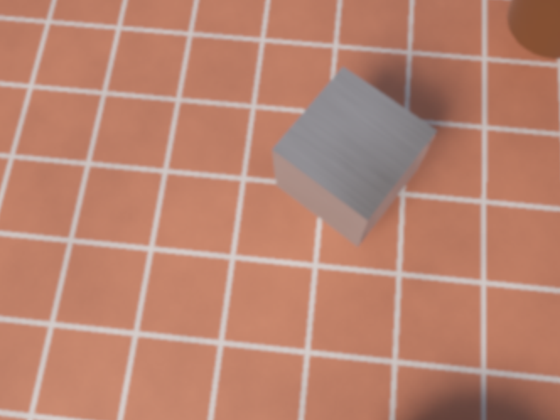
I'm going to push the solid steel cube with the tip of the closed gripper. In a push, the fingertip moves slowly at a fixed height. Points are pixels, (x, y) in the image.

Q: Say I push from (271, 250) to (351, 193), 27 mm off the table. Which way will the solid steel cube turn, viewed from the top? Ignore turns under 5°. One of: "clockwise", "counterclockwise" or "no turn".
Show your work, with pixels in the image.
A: In the image, it goes mostly right.
The center of mass is at (350, 159).
The push's line passes below the center of mass.
Pushing right, below the center of mass, turns it counterclockwise.
Answer: counterclockwise
